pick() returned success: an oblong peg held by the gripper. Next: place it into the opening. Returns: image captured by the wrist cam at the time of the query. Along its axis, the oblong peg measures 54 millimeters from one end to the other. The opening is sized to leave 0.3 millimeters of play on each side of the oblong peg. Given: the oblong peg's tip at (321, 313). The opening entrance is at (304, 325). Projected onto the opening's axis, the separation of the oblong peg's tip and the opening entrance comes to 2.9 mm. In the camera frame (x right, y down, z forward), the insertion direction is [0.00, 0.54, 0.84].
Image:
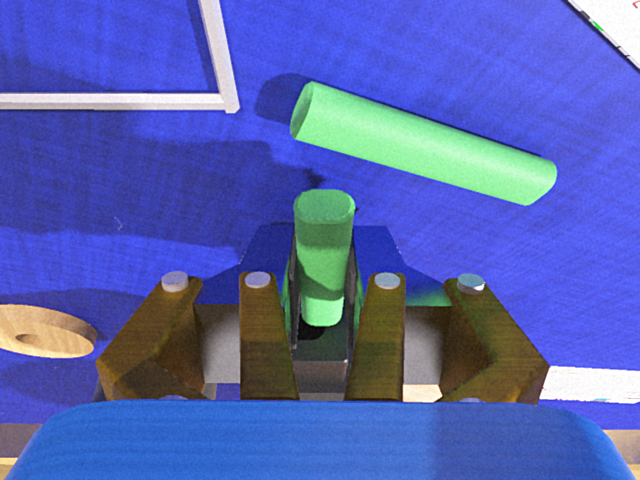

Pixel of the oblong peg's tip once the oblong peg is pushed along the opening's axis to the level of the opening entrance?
(321, 317)
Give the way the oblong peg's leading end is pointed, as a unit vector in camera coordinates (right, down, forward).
[-0.01, 0.51, 0.86]
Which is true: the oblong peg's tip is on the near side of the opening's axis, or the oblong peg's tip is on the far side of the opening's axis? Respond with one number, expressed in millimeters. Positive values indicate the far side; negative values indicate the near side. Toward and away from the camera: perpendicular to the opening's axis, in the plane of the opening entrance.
+2
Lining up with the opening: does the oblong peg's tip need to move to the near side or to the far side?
Near side
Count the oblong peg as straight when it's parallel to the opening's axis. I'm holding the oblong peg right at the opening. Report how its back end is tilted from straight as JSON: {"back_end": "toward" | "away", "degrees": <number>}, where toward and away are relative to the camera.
{"back_end": "toward", "degrees": 2.3}
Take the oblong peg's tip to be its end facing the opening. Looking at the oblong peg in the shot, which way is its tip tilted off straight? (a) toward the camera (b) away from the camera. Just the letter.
b
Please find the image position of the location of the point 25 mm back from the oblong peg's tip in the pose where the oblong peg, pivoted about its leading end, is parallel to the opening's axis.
(322, 271)
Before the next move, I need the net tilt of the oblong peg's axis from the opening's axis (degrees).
2.3°
